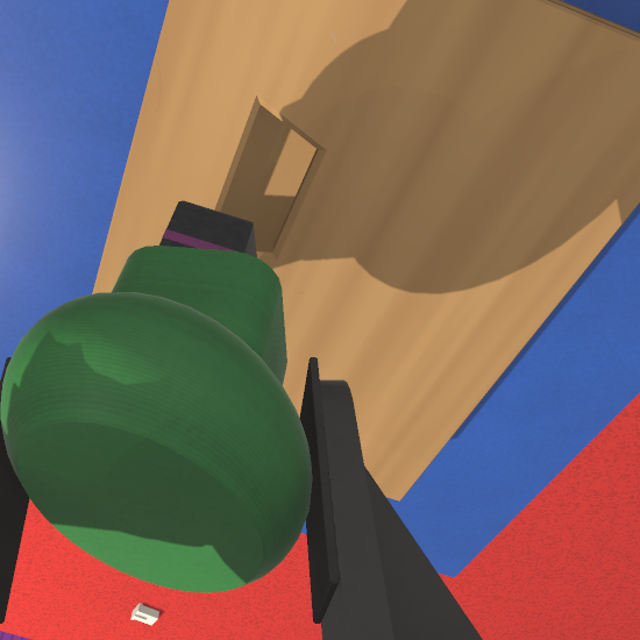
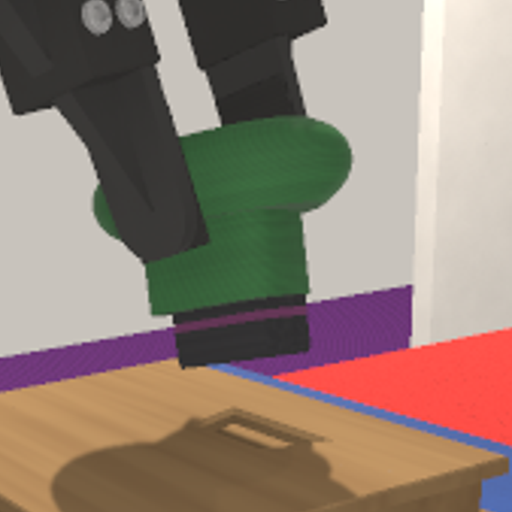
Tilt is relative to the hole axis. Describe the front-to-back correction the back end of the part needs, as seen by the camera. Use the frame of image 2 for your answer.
Leaning toward the camera

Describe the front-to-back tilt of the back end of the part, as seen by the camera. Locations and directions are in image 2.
Leaning away from the camera

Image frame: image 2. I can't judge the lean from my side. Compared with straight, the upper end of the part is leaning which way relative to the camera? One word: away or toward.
away

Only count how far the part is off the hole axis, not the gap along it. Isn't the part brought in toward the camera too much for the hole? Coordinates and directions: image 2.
No

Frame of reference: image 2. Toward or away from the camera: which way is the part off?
Away from the camera

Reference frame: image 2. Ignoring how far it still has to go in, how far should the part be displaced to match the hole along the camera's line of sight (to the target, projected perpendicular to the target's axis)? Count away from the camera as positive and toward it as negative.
-7.3 mm

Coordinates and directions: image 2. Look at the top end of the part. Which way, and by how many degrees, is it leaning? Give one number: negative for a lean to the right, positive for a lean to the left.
+6°

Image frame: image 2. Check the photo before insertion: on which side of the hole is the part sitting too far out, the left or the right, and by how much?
The left, 2.8 mm

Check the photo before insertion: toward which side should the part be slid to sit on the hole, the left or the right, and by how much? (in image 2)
The right, 2.8 mm

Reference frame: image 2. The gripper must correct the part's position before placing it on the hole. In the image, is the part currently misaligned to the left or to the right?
To the left
